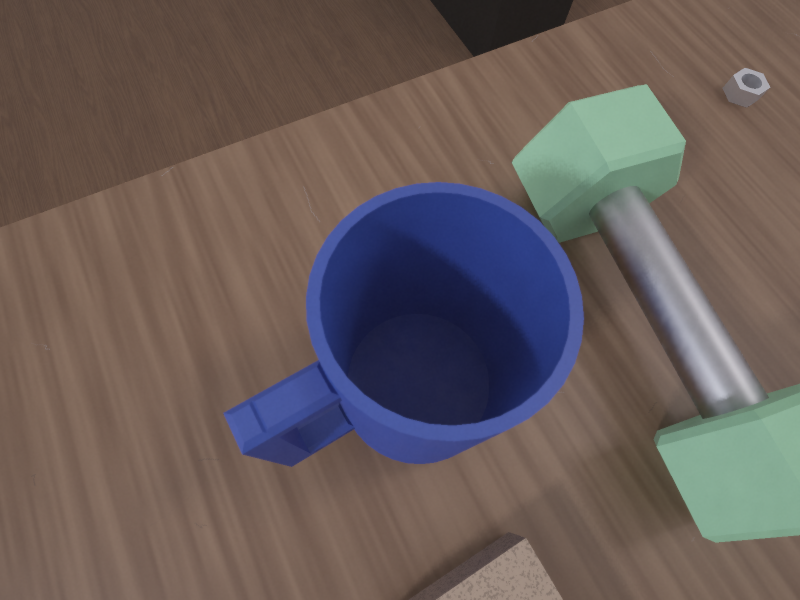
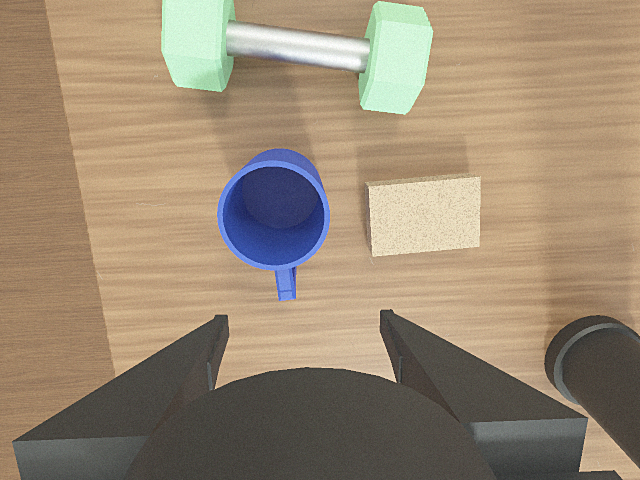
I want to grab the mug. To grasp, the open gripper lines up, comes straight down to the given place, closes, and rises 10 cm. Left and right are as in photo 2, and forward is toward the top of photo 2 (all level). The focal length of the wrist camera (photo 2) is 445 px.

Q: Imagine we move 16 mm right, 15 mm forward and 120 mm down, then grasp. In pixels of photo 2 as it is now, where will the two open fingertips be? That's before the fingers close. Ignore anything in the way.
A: (282, 217) and (373, 215)

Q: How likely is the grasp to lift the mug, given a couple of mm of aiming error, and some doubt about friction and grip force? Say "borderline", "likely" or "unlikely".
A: borderline

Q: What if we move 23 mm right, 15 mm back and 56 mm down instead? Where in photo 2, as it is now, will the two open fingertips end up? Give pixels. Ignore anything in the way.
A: (292, 301) and (404, 298)

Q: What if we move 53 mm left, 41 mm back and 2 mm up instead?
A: (101, 422) and (248, 417)

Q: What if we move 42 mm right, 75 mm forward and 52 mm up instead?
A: (356, 131) and (601, 127)

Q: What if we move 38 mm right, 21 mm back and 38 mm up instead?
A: (333, 435) and (513, 427)
